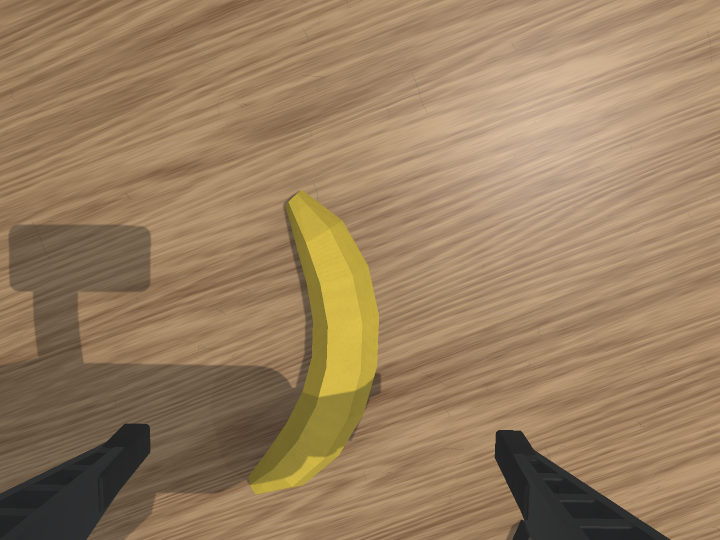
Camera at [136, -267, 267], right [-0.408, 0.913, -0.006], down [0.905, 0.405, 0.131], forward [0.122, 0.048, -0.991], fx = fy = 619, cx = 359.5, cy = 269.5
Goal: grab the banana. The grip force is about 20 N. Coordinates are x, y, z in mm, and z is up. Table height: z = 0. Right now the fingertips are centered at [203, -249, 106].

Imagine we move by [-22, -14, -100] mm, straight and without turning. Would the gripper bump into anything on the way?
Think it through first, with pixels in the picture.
Path of the gripper's tip: [322, 441] to [327, 289]
Height above the table: 106 mm to 6 mm
Nothing is in the way.
Answer: No.

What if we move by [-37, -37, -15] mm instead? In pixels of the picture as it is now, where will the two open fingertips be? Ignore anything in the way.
[97, 254] and [424, 259]

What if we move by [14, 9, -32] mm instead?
[192, 448] and [480, 453]

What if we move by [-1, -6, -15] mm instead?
[151, 407] and [468, 412]

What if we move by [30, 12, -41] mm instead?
[191, 479] and [463, 483]
